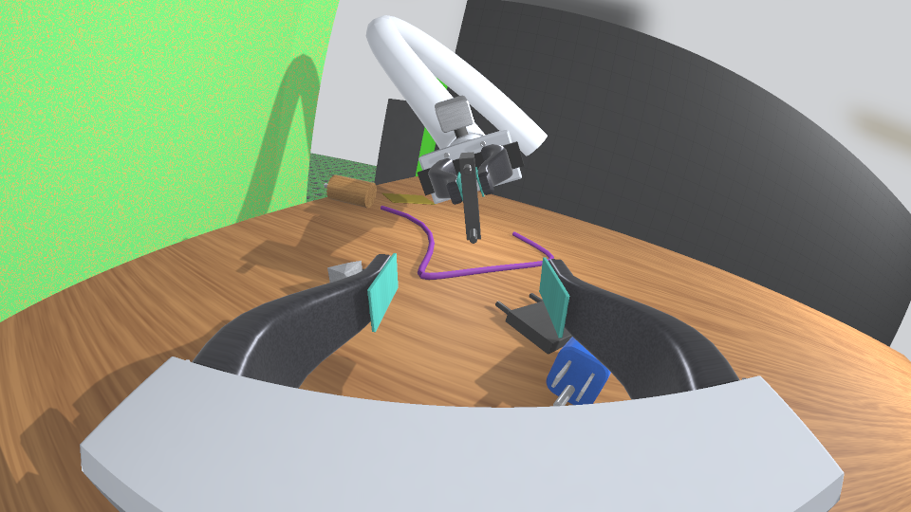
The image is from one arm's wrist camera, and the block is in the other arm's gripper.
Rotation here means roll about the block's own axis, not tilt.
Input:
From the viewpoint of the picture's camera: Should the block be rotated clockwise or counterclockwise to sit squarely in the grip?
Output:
Counterclockwise
